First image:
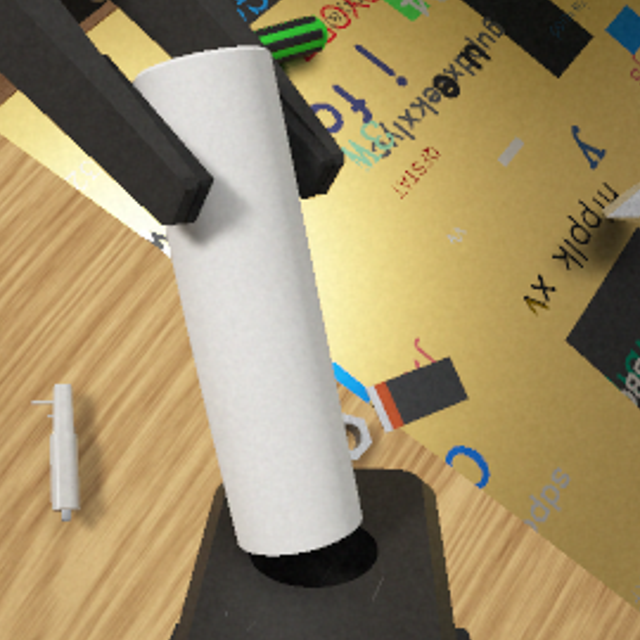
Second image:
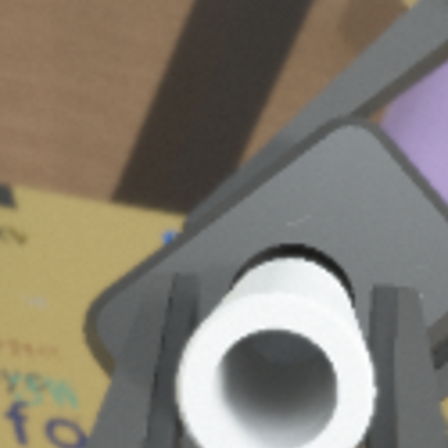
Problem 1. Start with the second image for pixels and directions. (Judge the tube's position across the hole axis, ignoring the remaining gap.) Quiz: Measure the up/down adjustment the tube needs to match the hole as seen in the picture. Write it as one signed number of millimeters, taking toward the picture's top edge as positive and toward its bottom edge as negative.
+3 mm
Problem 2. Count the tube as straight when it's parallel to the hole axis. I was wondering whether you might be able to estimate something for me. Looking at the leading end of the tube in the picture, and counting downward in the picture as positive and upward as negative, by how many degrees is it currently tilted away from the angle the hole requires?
-15°
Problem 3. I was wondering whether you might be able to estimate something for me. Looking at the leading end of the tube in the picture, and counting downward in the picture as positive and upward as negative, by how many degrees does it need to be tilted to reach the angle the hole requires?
+15°
